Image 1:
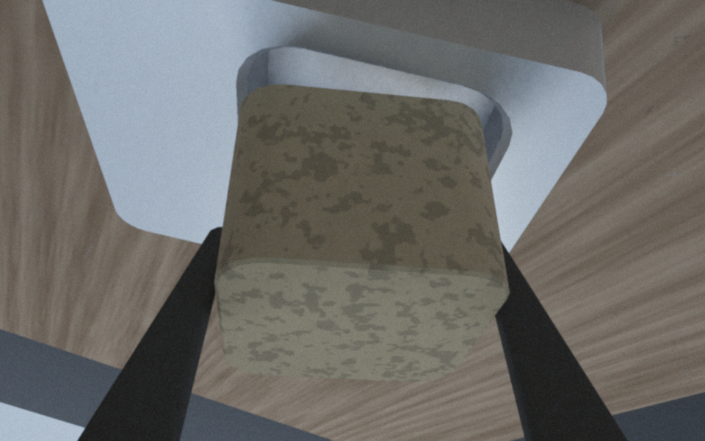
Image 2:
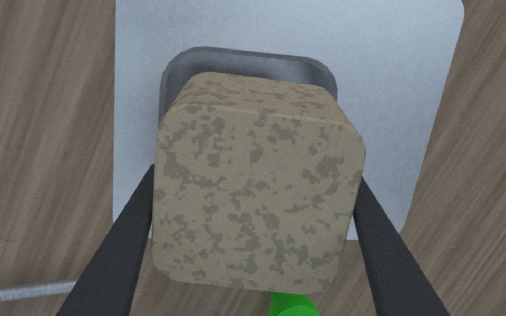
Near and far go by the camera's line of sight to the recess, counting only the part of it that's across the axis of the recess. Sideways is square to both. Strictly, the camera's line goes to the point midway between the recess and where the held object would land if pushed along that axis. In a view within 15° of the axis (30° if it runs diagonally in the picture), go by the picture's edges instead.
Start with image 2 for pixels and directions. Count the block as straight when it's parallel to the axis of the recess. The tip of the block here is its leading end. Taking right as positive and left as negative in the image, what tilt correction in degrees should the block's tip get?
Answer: -10°

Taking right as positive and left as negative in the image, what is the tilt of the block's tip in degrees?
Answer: 10°

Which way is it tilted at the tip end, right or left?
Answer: right

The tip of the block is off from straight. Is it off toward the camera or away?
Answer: away

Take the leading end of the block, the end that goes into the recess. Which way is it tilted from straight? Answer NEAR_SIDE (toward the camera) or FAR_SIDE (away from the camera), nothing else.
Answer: FAR_SIDE

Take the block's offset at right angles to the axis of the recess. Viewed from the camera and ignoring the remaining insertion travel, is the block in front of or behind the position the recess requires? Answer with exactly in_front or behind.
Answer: behind

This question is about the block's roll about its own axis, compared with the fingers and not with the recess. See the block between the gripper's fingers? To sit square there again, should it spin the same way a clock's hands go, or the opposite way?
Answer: It should spin the opposite way to a clock's hands, by 7°.
